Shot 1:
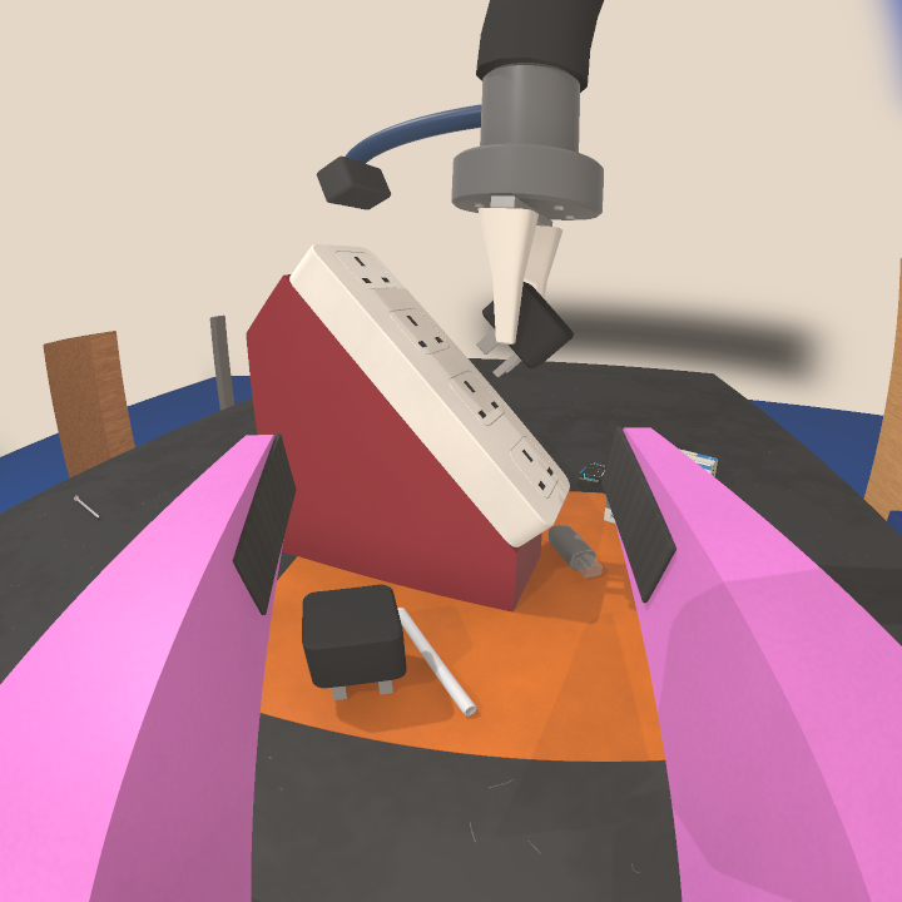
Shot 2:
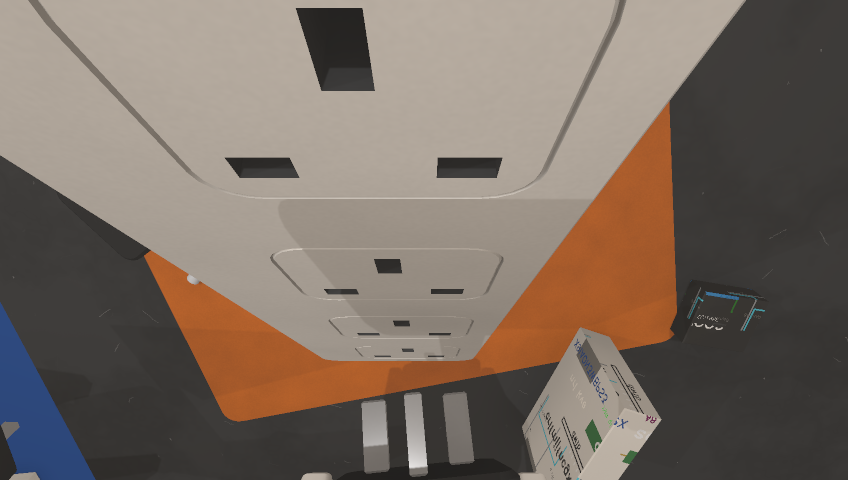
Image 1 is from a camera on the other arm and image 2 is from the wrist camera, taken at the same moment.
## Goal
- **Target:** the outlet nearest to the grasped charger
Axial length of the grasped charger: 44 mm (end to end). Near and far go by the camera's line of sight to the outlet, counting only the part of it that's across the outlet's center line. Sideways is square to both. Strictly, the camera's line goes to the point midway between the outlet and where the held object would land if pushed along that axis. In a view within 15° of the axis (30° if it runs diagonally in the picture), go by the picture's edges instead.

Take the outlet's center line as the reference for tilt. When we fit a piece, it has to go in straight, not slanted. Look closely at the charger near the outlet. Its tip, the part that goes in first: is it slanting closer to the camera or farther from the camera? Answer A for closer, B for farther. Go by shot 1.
A
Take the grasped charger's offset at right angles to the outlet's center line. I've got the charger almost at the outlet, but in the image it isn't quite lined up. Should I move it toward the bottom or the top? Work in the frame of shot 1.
bottom
